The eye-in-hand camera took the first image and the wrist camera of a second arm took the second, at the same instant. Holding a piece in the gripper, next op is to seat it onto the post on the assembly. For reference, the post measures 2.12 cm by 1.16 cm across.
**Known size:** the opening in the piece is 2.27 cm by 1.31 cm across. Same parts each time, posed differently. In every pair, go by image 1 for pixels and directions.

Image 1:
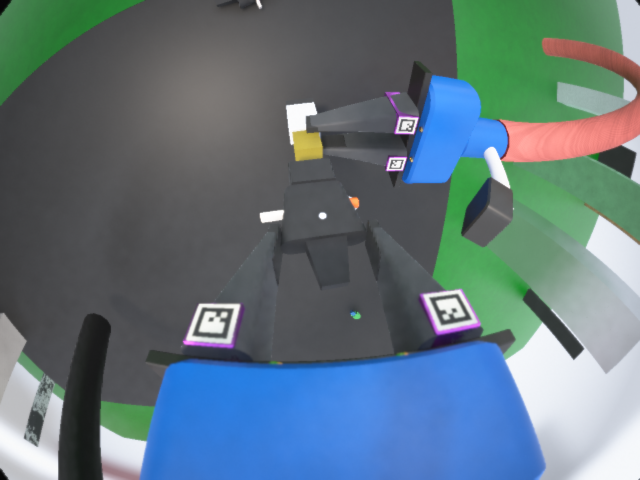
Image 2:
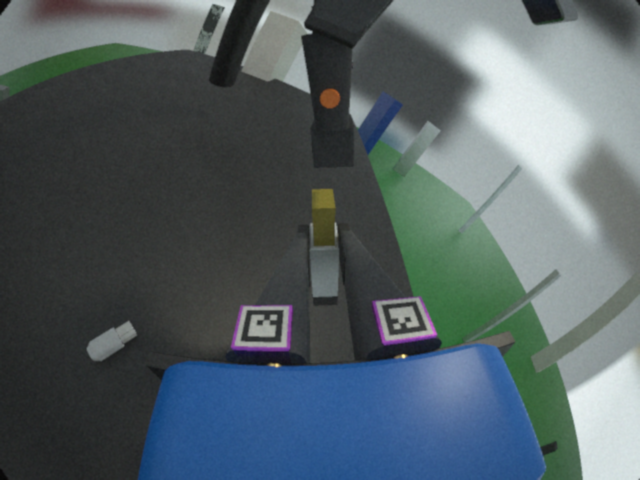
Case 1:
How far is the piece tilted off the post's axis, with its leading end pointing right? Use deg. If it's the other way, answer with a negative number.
-1.9
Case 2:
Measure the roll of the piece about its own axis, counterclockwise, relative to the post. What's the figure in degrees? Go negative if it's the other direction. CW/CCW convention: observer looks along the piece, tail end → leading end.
-4.9
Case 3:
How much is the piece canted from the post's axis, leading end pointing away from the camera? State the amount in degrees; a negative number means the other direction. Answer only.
-2.6
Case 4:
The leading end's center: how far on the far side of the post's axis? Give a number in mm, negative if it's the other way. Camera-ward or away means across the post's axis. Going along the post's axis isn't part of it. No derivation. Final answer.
-6.2

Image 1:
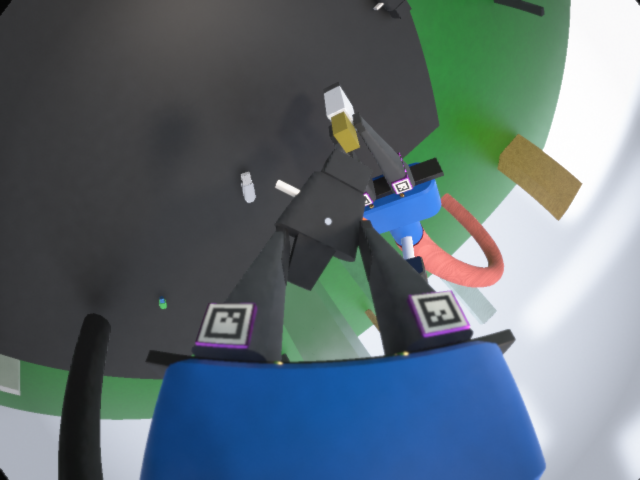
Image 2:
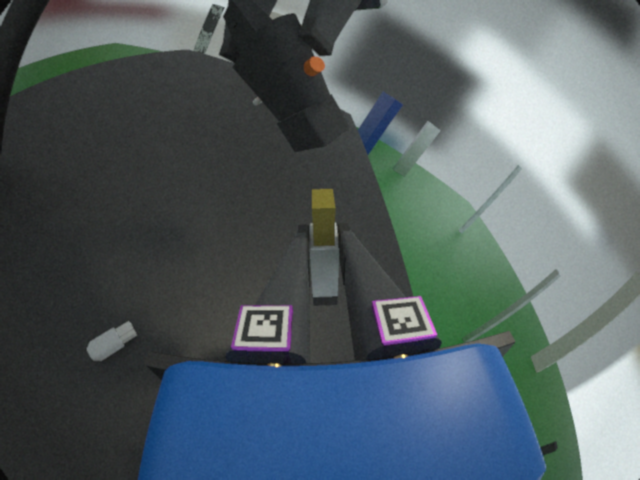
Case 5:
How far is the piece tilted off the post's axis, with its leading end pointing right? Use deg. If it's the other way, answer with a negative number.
27.1
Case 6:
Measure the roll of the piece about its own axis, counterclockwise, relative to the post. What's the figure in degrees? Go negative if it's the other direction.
38.9
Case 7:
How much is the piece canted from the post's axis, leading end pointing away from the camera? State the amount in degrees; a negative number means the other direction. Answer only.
-7.0
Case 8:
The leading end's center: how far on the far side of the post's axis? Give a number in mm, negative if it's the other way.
-4.4
